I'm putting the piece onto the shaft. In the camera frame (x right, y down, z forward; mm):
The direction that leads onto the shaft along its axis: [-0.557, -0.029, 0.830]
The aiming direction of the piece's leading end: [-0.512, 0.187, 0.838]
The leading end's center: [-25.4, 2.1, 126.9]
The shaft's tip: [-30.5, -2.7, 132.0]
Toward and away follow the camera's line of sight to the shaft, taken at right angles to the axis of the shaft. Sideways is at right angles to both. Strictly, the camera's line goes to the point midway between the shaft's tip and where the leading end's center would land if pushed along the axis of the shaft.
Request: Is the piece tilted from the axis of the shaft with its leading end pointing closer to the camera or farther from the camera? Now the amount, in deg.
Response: Farther, 3°
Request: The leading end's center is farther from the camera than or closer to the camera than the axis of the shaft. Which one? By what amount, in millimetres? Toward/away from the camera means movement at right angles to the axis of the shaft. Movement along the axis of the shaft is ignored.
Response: Farther, 1.7 mm
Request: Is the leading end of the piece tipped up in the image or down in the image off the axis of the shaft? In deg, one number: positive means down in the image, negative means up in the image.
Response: 12
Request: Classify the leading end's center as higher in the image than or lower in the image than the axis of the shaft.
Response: Lower
